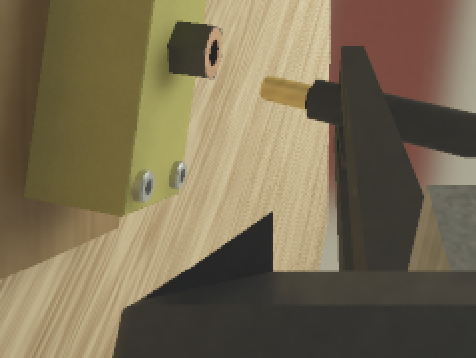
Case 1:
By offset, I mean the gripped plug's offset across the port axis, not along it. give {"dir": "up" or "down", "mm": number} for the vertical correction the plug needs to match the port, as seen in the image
{"dir": "up", "mm": 5.7}

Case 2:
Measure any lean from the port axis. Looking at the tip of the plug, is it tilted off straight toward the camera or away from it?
Away

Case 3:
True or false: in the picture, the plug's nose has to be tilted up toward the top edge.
False

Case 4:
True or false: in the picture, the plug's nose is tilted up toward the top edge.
True

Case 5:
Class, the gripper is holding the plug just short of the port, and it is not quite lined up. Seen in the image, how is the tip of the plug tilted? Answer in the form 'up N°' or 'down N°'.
up 5°

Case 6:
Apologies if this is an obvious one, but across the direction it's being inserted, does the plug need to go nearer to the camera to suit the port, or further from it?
further

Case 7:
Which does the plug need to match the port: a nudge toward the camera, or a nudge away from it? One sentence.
It needs a nudge away from the camera.

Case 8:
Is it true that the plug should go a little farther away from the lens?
Yes
